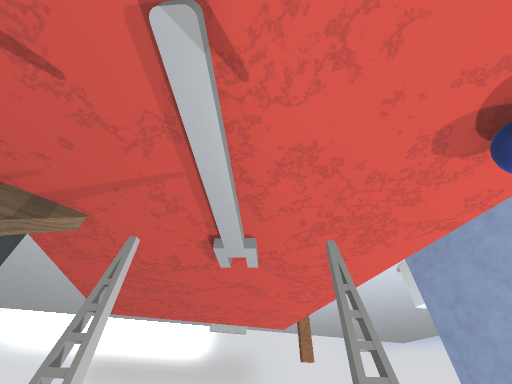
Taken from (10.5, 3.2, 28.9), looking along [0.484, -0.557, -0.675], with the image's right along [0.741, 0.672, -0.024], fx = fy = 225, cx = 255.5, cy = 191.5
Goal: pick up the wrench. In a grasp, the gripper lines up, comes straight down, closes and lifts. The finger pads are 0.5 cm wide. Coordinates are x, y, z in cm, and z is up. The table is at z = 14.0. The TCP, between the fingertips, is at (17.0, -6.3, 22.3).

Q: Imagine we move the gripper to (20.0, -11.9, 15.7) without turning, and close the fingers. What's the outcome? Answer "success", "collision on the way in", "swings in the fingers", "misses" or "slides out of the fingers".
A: misses

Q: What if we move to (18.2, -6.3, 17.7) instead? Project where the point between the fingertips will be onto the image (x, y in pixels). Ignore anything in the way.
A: (250, 191)

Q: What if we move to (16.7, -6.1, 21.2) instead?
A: (232, 221)
